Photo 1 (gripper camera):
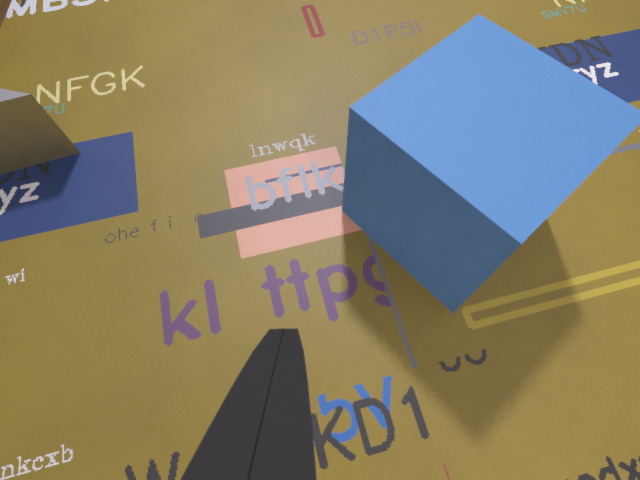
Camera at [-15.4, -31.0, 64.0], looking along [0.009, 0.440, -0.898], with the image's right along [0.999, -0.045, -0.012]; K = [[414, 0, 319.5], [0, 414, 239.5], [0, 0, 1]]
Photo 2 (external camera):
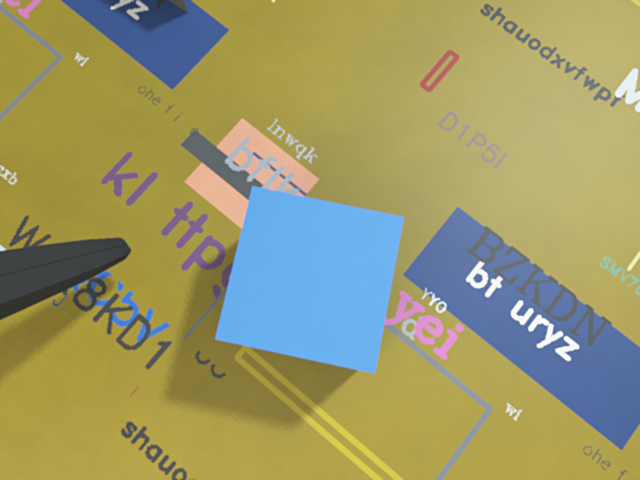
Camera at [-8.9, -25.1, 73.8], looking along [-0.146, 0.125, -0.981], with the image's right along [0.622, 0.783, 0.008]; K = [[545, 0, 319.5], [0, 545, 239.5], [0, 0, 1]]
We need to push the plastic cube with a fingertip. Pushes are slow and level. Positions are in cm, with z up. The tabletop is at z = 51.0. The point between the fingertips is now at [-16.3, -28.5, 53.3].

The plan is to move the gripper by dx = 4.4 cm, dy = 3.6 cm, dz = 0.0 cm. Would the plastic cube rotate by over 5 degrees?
No.
